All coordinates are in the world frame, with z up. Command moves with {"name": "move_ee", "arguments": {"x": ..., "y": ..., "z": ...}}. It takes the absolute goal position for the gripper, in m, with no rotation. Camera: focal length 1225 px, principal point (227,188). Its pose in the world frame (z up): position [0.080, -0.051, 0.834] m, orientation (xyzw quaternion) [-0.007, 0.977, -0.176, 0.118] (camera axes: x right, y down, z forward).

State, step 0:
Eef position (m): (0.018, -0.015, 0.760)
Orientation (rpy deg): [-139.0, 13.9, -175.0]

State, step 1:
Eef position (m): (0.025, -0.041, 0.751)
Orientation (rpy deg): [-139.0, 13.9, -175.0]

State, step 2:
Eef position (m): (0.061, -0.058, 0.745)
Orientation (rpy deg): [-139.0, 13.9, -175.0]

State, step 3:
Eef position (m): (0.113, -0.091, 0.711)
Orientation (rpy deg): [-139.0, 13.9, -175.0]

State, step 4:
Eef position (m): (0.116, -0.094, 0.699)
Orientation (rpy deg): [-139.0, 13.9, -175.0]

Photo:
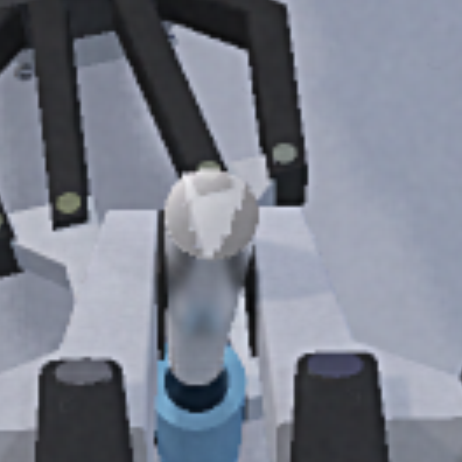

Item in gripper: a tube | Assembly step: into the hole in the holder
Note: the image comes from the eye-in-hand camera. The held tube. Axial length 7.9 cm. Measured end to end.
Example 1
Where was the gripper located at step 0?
(0.018, -0.015, 0.760)
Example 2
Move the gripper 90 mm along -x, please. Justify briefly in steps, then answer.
Now at (0.116, -0.094, 0.699)
Move by (-0.090, 0.000, 0.000)
x: 0.116 - 0.090 = 0.026
y: -0.094 + 0.000 = -0.094
z: 0.699 + 0.000 = 0.699
Answer: {"name": "move_ee", "arguments": {"x": 0.026, "y": -0.094, "z": 0.699}}
